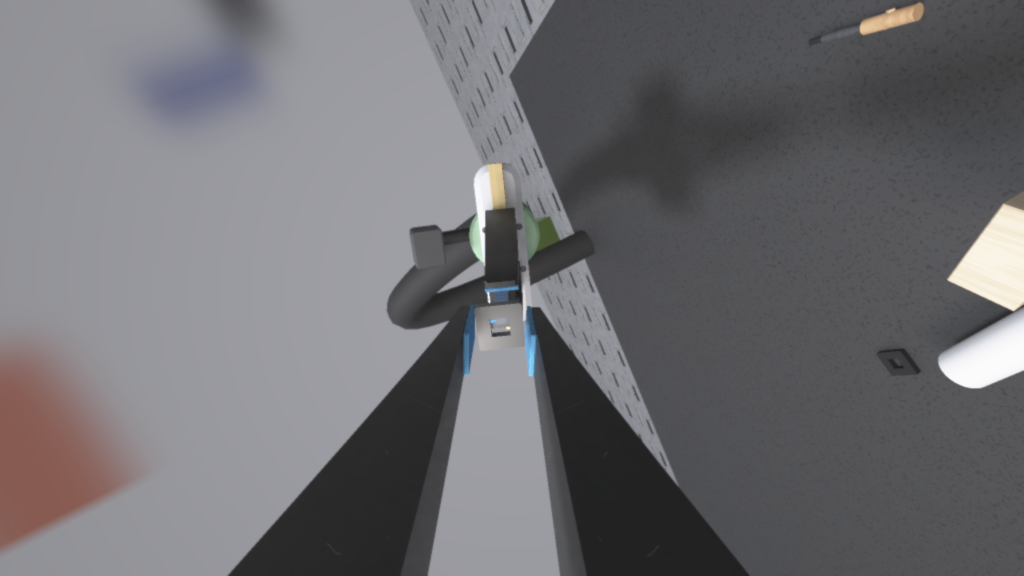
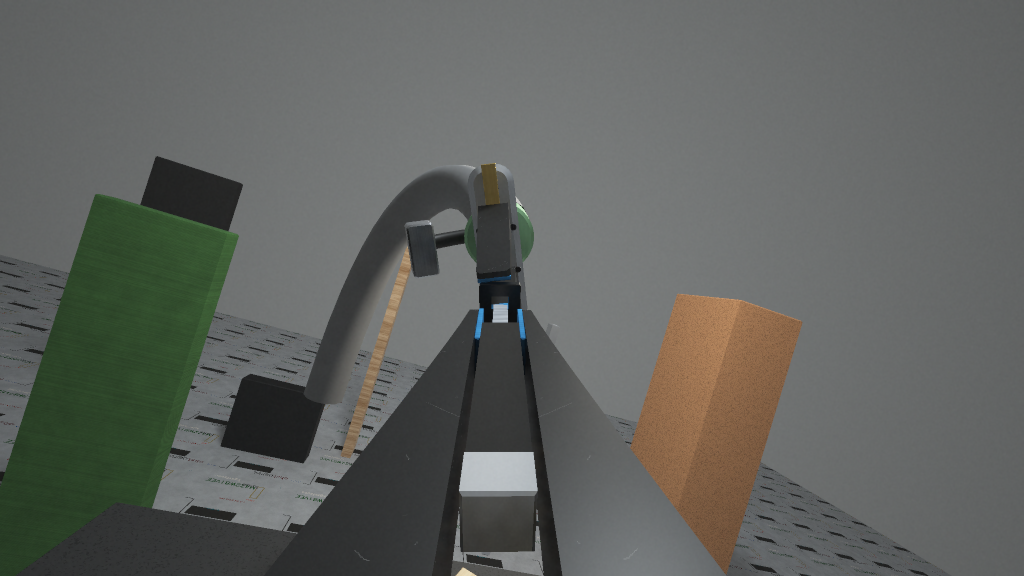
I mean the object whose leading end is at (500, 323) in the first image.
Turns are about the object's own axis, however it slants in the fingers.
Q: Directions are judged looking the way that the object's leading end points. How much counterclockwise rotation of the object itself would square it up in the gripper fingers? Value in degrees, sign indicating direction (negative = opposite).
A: -7
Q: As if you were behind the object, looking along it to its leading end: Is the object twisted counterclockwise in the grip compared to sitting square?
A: yes
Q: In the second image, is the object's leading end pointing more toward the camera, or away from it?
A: toward
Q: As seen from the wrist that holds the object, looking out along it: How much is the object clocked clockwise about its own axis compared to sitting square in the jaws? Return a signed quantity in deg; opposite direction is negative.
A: -7
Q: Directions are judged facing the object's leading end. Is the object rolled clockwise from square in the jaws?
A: yes
